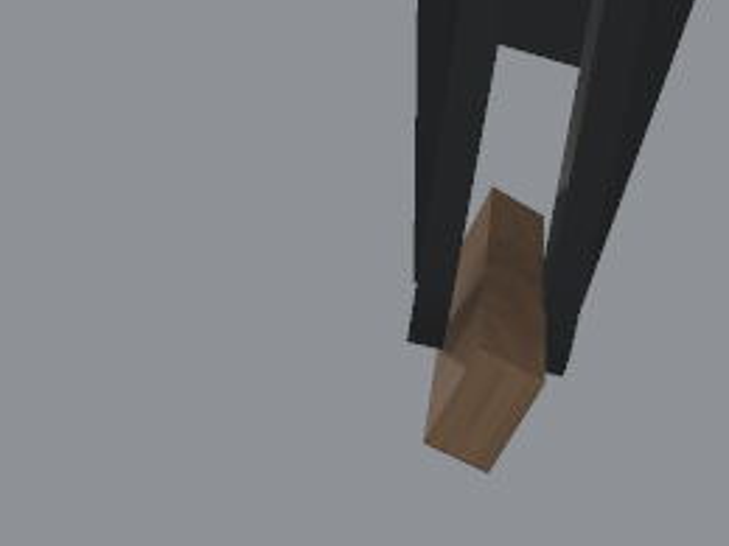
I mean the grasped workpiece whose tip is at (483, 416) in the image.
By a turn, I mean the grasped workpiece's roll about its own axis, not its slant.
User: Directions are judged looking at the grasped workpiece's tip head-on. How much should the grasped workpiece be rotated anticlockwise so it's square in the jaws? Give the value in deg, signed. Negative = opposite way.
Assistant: 16.3
